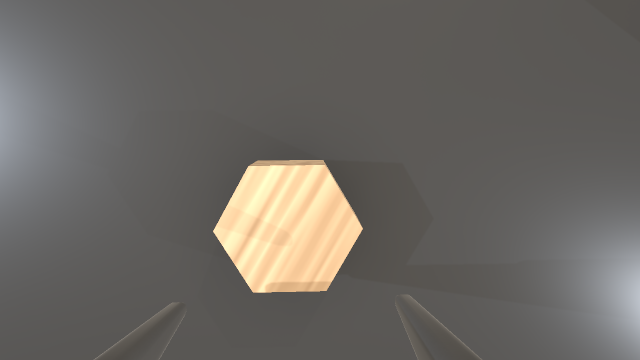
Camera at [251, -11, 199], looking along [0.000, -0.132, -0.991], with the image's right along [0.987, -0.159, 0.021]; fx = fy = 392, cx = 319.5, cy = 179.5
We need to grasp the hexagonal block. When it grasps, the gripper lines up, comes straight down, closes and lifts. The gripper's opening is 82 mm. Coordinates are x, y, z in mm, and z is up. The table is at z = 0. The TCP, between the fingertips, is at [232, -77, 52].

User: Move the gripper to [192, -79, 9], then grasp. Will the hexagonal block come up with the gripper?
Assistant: No

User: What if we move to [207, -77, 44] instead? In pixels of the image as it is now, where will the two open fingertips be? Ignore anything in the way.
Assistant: [133, 308] and [331, 301]

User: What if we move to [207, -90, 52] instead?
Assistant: [130, 348] and [336, 340]
